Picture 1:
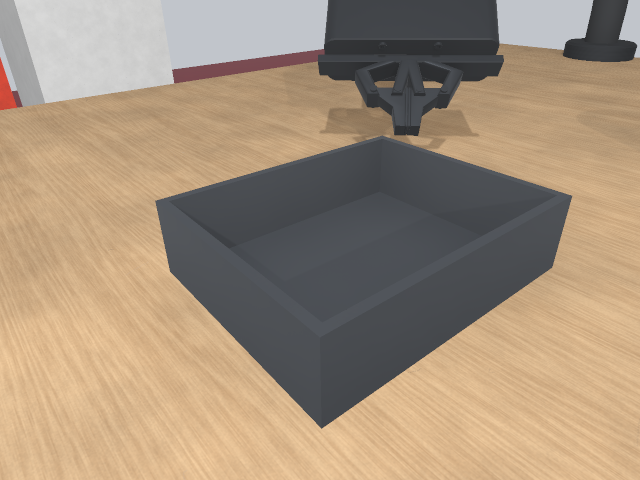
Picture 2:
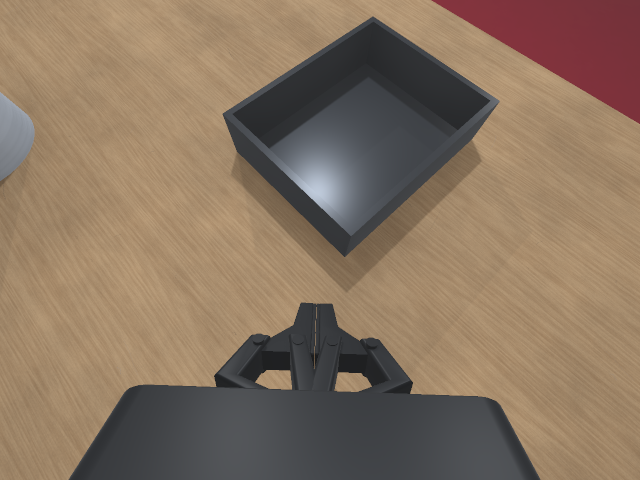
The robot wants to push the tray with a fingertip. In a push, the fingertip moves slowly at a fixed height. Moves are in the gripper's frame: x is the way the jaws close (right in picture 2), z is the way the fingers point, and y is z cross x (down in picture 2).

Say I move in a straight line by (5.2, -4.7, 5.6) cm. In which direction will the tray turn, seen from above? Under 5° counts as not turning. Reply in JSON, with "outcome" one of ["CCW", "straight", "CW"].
{"outcome": "straight"}

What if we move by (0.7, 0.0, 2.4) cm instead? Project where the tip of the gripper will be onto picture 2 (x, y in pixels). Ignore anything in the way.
(331, 280)

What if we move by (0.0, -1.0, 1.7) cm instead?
(317, 272)

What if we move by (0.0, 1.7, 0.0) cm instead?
(315, 337)
